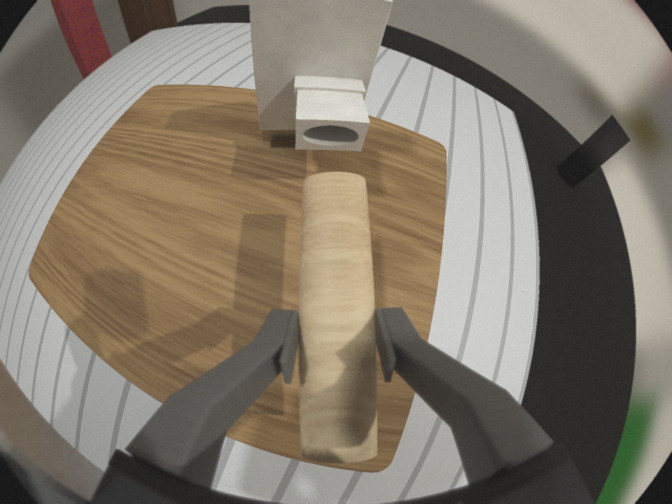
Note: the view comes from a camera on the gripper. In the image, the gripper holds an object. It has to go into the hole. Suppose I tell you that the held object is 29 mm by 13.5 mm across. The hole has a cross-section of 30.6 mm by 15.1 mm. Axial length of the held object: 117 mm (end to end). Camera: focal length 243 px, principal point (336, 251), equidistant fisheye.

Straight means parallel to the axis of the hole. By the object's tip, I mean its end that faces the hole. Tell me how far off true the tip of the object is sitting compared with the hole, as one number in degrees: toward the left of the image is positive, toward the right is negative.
-3°

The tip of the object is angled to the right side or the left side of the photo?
It is angled to the right side.

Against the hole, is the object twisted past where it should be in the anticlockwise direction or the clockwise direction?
anticlockwise

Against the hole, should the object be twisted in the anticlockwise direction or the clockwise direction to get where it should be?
clockwise
